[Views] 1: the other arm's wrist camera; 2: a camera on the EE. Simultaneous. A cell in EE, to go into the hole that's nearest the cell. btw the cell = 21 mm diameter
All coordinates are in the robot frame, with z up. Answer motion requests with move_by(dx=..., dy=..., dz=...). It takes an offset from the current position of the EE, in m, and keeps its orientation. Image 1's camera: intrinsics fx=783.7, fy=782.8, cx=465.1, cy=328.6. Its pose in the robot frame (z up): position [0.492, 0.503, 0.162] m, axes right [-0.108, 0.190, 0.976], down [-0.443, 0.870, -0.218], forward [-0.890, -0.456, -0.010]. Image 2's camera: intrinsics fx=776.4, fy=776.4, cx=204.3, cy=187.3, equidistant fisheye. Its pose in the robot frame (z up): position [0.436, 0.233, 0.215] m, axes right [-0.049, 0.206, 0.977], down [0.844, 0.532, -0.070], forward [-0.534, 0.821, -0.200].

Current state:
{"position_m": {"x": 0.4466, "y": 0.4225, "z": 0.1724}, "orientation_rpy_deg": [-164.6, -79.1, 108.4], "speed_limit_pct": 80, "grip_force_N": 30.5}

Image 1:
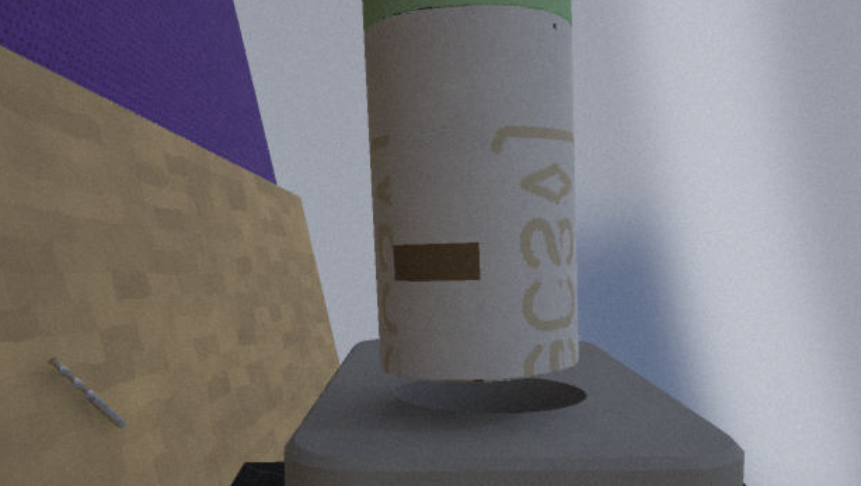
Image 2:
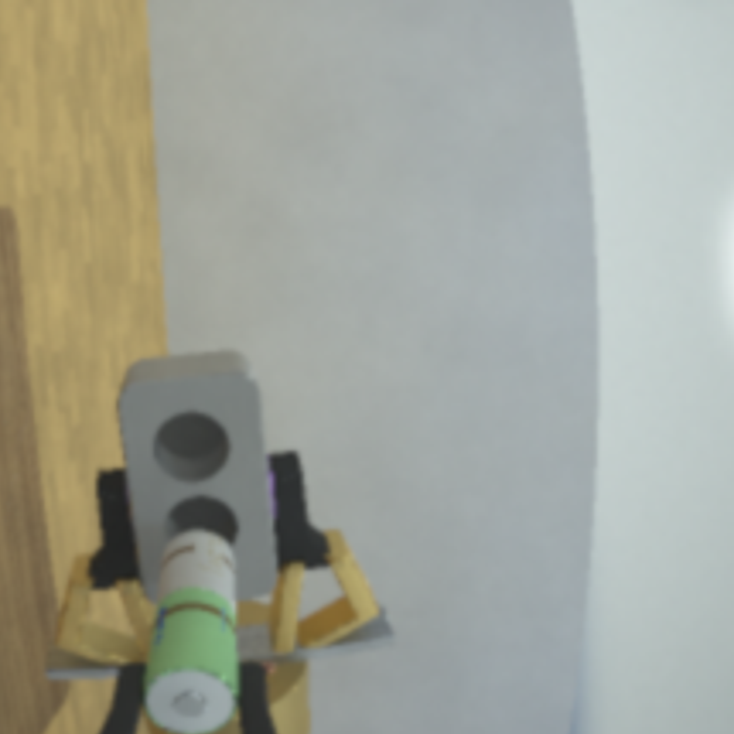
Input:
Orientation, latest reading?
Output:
[-164.6, -79.1, 108.4]
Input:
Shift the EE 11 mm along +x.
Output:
move_by(dx=0.0110, dy=0.0000, dz=0.0000)
